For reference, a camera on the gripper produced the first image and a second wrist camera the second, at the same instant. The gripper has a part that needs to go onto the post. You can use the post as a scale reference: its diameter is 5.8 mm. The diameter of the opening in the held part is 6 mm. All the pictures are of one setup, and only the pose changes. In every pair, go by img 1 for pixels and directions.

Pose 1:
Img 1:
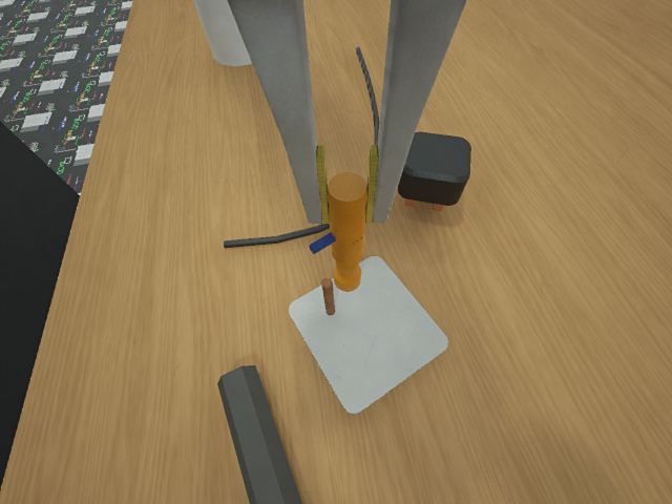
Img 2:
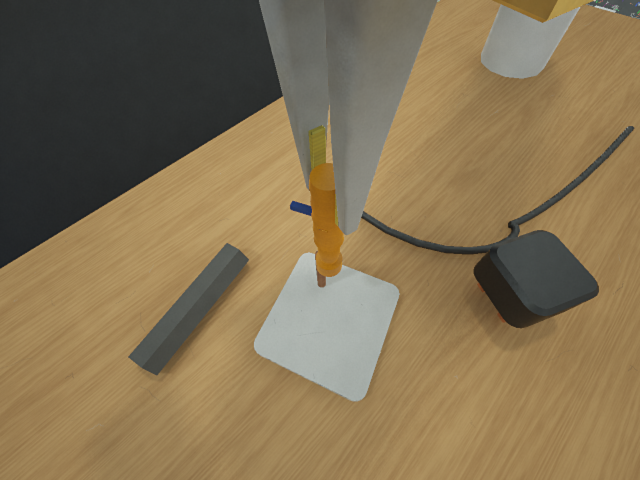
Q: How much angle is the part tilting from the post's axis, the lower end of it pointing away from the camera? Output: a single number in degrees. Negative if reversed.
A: 0.0
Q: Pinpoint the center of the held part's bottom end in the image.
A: (347, 279)
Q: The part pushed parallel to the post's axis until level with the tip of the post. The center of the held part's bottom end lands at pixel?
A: (347, 283)
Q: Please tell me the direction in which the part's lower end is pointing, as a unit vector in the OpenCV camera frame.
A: [0.03, 0.52, 0.85]

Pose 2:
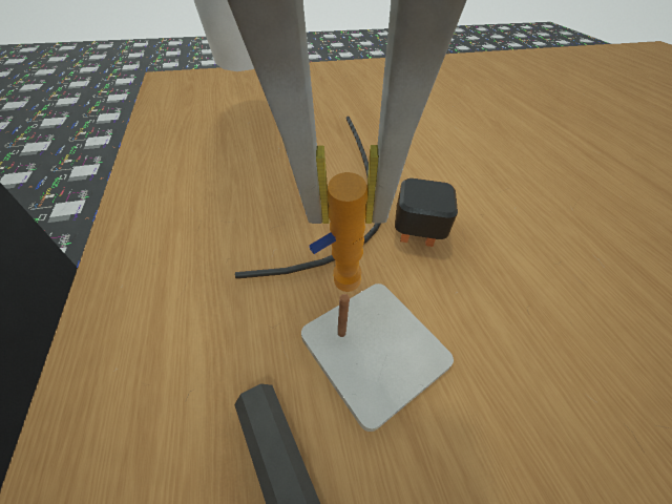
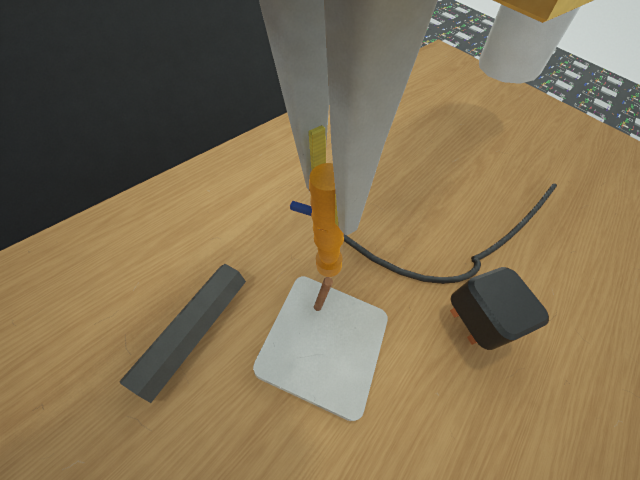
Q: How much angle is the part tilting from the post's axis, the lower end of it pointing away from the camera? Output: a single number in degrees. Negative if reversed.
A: +11.2
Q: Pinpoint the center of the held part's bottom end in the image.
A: (347, 279)
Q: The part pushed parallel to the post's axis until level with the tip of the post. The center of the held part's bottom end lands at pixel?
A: (345, 304)
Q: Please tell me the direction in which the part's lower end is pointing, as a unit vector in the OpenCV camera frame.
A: [0.03, 0.52, 0.85]

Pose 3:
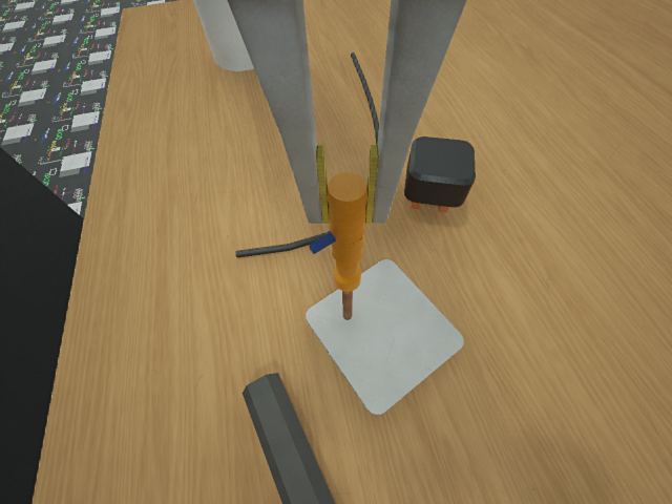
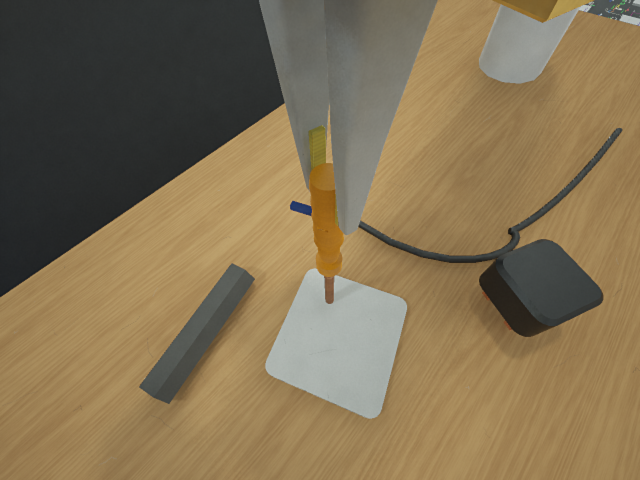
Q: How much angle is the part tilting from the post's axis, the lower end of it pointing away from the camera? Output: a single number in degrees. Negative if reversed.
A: 0.0
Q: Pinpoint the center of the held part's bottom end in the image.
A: (347, 279)
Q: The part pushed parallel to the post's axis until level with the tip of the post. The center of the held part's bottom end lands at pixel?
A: (347, 288)
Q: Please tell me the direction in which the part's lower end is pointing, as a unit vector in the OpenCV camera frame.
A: [0.03, 0.52, 0.85]
